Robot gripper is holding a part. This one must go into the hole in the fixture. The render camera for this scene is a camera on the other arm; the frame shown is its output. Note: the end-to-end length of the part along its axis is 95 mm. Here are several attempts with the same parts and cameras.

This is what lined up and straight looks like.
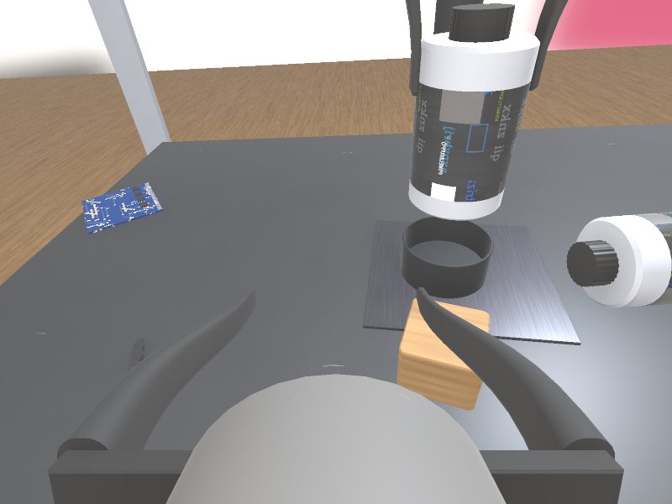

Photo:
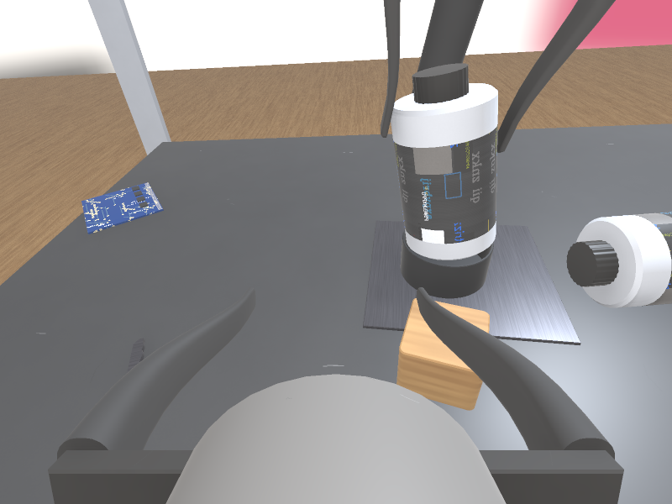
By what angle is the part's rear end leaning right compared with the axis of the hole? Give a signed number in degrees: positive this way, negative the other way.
-10
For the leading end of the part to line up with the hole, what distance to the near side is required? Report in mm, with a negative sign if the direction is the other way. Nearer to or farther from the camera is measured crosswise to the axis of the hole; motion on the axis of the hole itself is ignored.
-7.2
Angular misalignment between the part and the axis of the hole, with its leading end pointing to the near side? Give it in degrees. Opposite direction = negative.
2

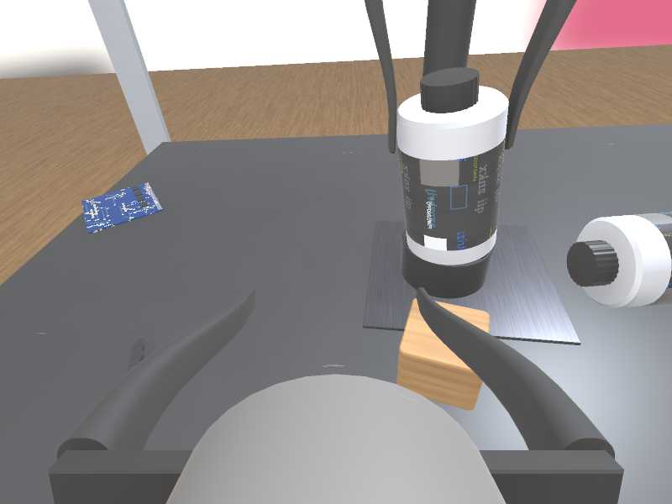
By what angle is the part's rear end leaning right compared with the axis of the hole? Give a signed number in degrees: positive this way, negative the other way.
-7
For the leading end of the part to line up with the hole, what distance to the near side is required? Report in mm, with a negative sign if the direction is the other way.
-6.8
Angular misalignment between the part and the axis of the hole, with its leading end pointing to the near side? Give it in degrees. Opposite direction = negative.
-4

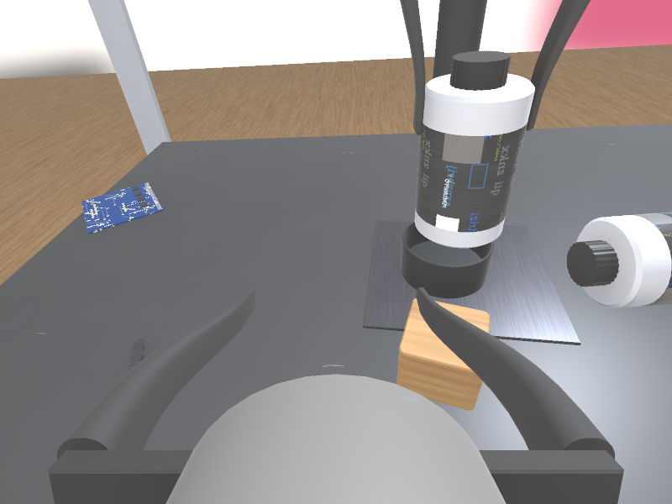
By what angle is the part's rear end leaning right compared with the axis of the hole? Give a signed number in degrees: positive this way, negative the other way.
-1
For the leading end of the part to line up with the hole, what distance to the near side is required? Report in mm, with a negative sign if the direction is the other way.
2.7

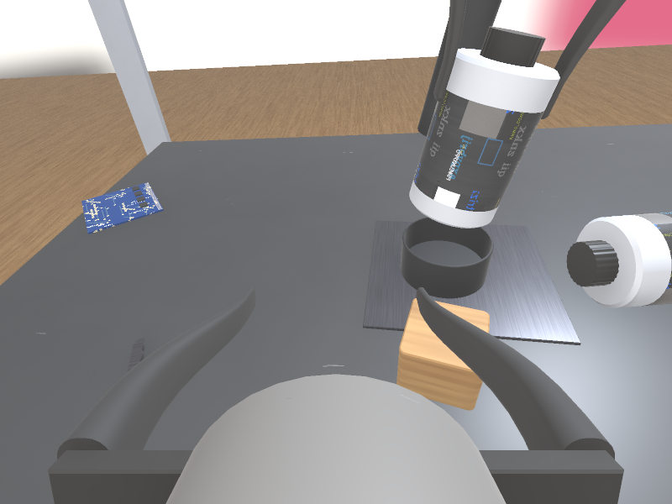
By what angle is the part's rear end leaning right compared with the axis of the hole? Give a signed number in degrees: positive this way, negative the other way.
11
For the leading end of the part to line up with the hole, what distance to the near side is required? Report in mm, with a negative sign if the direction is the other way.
7.2
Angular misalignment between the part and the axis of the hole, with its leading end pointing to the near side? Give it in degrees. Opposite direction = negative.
4

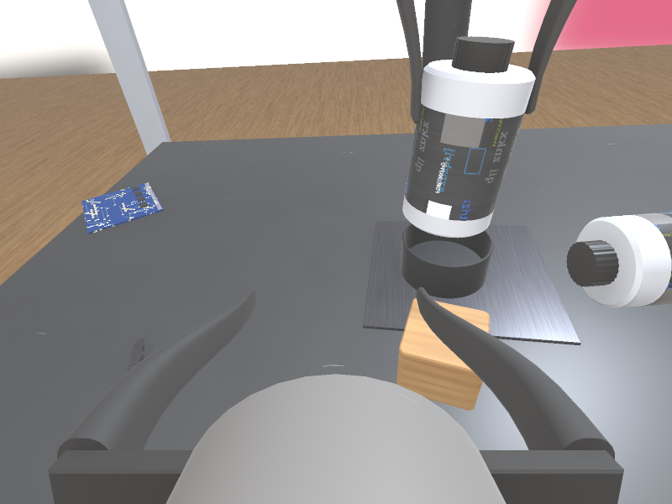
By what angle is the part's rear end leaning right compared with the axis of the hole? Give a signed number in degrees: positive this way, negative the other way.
4
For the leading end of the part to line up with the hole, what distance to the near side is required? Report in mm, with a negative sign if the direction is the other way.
0.4
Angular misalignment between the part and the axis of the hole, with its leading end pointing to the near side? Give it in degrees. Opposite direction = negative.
3

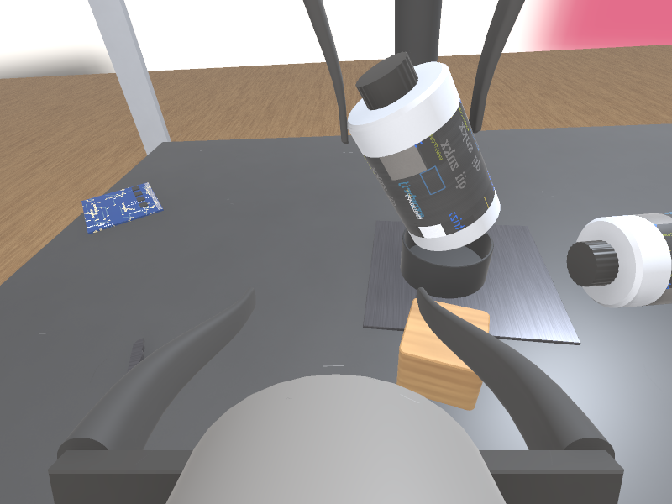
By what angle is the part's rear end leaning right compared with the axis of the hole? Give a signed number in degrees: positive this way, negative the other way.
-26
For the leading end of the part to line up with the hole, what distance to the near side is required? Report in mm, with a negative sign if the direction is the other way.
-9.4
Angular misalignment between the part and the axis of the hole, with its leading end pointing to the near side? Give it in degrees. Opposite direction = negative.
-10

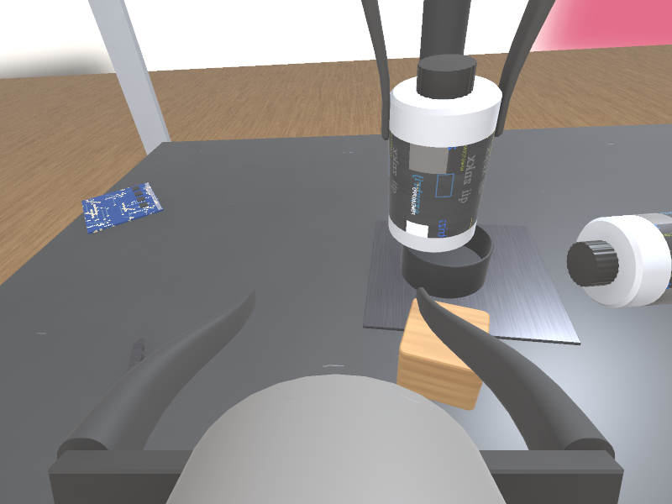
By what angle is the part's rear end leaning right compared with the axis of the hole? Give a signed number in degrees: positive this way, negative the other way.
-1
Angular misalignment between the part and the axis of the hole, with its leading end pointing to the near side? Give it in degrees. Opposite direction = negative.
-5
